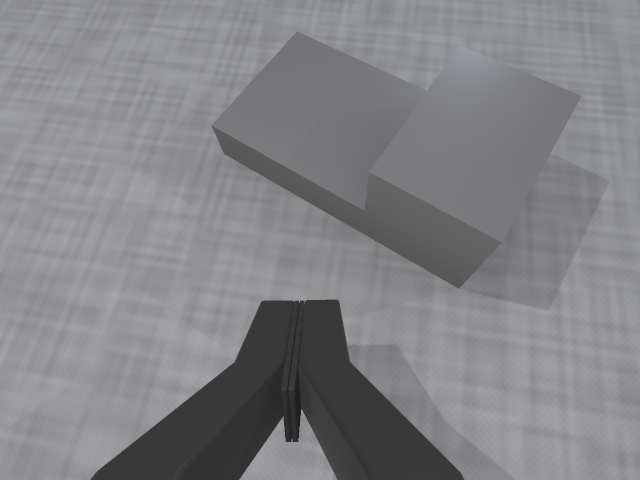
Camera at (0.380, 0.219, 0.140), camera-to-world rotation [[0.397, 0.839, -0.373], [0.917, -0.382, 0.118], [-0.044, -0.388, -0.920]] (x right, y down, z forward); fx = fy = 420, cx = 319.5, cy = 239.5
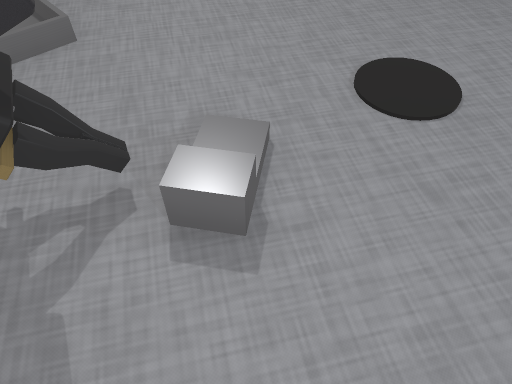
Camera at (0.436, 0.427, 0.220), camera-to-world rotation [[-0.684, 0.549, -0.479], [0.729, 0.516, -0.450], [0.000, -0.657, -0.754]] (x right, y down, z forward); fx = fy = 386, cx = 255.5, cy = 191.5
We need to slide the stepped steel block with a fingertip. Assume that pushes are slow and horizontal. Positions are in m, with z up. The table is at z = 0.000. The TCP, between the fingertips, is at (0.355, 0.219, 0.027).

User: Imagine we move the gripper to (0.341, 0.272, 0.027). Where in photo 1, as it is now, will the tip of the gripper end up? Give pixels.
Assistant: (445, 209)

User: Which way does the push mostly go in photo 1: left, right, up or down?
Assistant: right

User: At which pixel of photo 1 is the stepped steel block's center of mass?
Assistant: (398, 151)

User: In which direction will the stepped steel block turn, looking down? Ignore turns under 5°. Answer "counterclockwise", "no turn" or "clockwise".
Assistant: counterclockwise

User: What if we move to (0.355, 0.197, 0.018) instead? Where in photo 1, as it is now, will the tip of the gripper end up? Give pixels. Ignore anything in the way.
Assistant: (230, 361)

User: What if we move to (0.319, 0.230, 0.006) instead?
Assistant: (295, 230)
